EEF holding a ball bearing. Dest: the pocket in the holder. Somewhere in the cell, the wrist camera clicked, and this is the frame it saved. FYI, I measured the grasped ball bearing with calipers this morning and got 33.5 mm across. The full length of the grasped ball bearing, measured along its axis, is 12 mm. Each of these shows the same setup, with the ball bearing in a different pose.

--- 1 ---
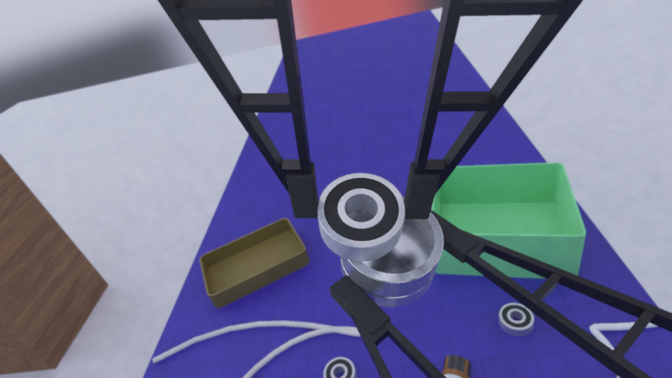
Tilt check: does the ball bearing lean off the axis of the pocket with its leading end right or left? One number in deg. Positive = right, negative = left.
0

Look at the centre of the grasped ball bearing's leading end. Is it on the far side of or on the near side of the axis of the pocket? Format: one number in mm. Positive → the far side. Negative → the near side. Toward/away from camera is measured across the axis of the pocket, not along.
3.0

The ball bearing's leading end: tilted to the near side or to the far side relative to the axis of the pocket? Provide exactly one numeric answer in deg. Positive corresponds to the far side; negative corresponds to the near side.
4

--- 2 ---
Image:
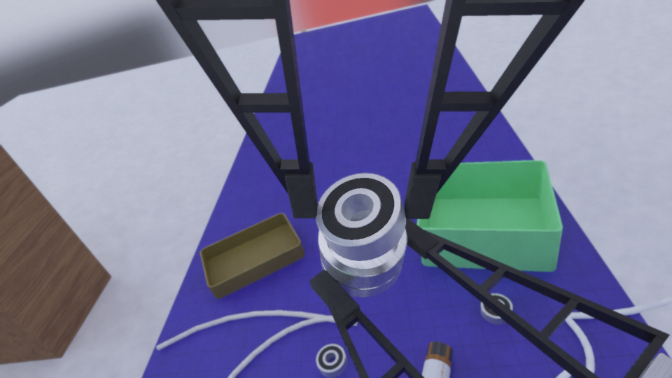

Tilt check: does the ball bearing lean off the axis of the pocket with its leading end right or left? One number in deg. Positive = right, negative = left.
15

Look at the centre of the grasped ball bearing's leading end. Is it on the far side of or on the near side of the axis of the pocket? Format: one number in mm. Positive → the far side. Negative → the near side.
-9.1

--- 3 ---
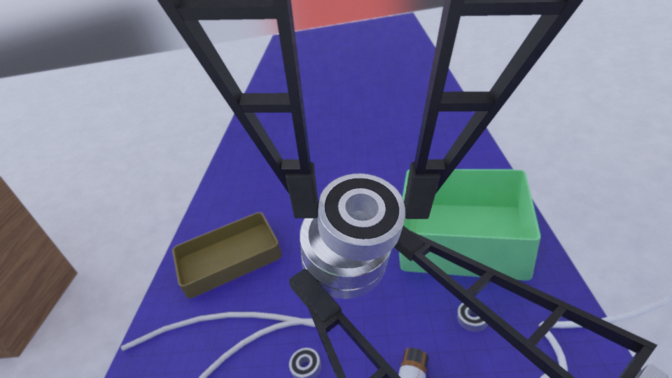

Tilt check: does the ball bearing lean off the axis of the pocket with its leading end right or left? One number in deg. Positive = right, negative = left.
0

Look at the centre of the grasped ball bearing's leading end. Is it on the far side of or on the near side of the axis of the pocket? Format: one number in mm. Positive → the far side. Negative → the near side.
-4.6

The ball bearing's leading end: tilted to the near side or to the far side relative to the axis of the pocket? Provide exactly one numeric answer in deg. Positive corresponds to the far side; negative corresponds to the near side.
0

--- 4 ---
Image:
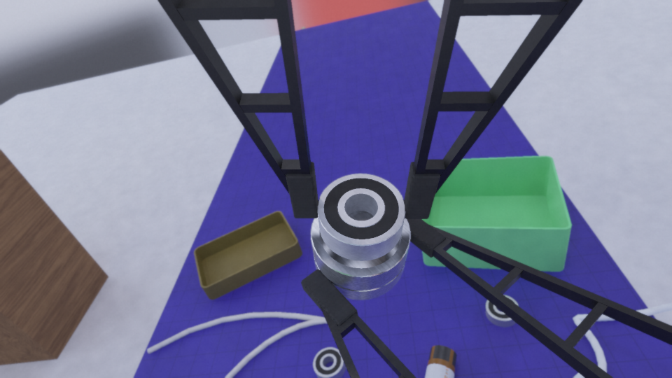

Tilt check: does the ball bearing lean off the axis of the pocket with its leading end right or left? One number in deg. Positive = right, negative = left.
0

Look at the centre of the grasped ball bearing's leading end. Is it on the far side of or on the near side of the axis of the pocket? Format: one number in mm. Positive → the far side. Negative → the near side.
0.0

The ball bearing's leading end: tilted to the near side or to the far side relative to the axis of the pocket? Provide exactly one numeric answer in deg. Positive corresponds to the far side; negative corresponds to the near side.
0

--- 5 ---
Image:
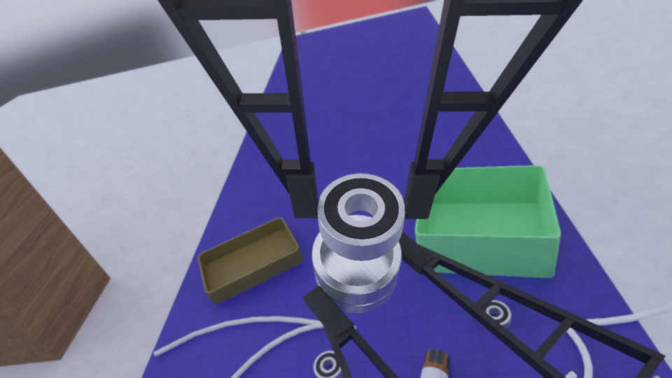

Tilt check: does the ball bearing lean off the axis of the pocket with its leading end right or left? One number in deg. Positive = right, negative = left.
0

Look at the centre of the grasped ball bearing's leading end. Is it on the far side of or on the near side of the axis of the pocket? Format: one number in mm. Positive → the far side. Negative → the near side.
-2.4

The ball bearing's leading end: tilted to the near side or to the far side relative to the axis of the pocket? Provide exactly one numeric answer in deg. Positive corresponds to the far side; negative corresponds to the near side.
0

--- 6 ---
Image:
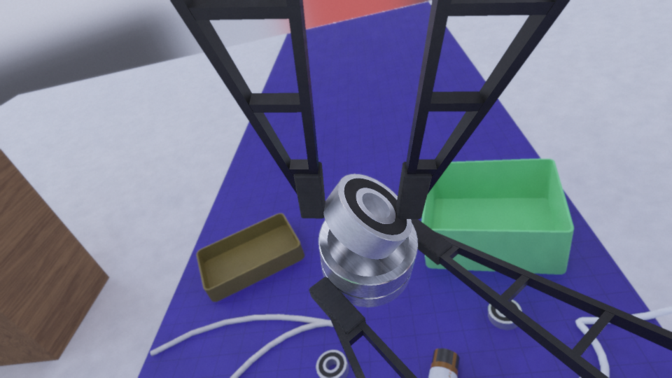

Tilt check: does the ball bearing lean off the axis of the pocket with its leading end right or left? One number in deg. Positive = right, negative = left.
-30

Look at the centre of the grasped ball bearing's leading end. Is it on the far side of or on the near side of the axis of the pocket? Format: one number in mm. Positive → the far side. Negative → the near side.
0.6

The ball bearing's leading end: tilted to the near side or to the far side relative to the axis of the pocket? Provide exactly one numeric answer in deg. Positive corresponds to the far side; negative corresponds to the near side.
-15

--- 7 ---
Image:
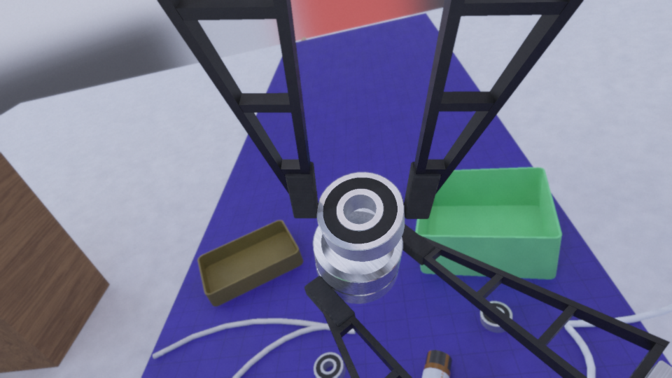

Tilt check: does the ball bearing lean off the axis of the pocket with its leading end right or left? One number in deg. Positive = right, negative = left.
7

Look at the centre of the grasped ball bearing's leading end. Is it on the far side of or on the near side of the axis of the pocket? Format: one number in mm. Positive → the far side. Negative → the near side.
-5.6

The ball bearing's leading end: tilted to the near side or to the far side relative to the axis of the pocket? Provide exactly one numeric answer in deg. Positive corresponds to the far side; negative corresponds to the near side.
9
